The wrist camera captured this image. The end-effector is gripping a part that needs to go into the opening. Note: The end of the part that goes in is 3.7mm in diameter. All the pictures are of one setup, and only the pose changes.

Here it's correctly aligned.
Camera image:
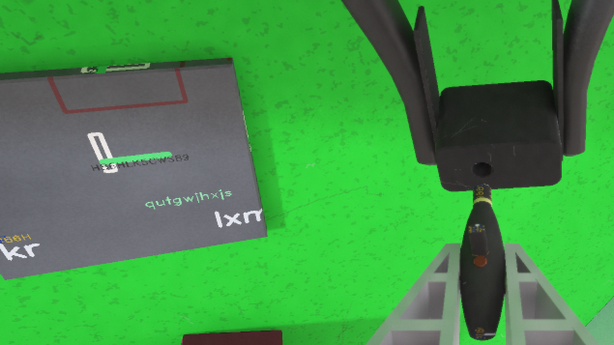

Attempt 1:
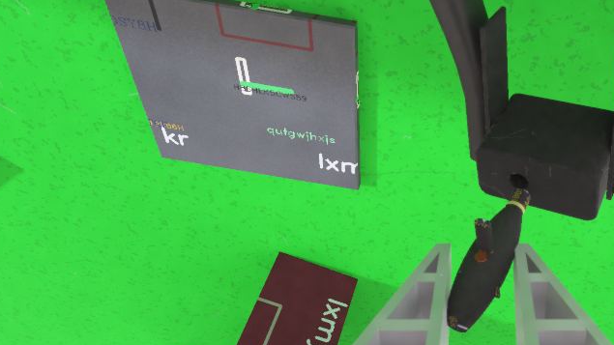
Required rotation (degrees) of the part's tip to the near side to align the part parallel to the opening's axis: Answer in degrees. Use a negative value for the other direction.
0
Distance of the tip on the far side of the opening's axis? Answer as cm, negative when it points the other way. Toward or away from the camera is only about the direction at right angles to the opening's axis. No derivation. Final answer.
0.00
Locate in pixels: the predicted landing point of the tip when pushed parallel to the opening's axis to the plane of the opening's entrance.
(526, 186)

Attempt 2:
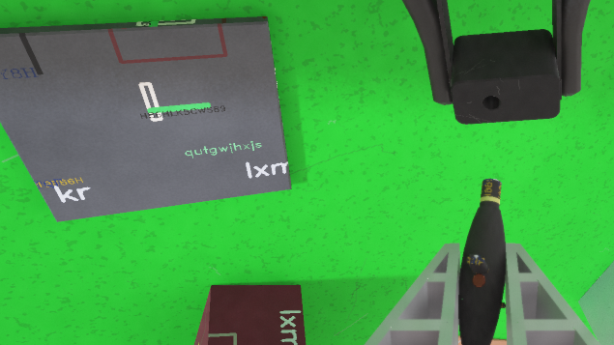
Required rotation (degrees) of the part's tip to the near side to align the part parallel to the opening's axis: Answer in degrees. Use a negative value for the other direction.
-21
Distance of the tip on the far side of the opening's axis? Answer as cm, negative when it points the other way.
-0.56
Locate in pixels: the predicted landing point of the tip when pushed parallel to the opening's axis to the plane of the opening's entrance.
(490, 84)

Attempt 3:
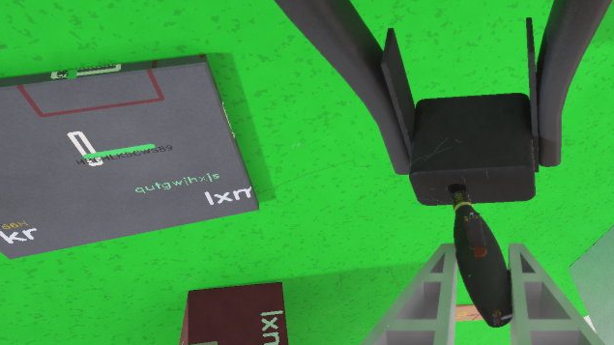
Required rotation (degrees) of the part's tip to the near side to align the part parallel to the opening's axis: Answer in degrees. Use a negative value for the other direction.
20
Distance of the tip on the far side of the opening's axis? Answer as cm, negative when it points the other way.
-0.23
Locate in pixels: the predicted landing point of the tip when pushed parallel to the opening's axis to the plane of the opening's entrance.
(460, 183)

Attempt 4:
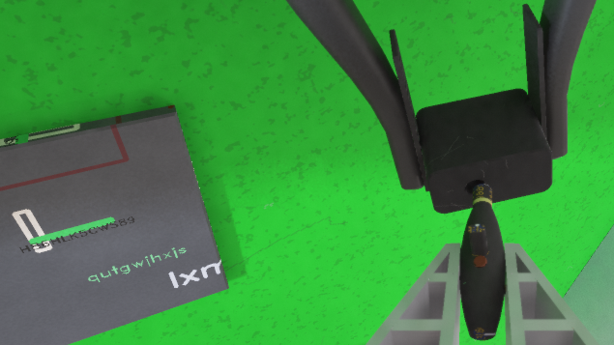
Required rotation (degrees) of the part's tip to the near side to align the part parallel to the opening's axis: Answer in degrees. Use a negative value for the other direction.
2
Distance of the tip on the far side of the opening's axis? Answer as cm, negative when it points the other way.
-0.13
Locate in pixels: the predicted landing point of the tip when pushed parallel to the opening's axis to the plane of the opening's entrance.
(480, 182)

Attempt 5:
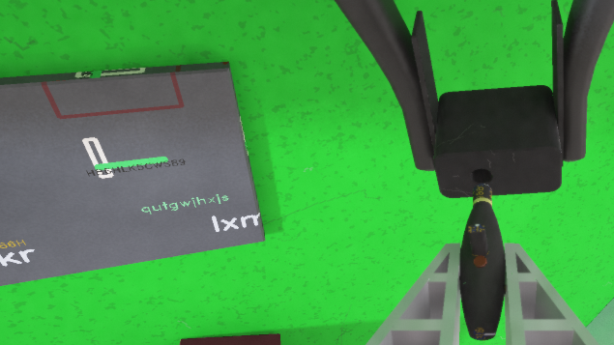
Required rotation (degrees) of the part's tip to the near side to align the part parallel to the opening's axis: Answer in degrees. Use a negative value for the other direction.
0
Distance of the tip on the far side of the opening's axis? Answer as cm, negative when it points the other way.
0.00
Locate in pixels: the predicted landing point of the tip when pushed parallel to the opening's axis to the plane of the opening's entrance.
(482, 176)

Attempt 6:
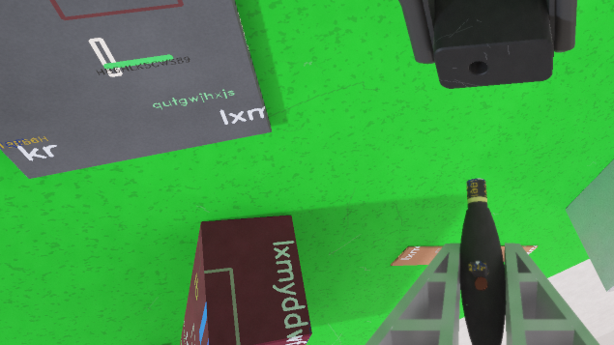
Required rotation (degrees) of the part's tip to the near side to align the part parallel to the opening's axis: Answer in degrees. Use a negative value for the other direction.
-13
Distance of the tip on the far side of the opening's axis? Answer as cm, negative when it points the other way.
0.02
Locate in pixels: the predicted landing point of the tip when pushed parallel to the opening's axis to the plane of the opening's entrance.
(472, 69)

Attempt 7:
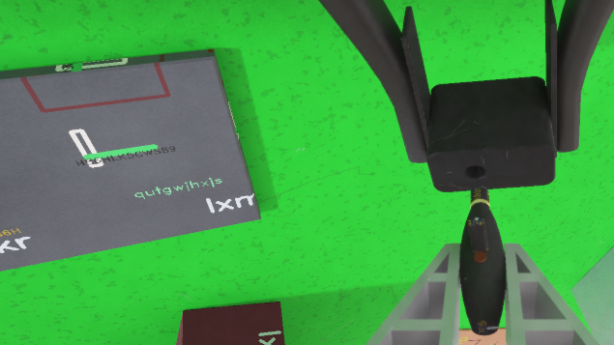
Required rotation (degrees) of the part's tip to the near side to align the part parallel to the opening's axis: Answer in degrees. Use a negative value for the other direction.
11
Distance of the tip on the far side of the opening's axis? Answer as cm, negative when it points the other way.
0.13
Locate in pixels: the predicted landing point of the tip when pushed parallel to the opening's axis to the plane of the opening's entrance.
(479, 176)
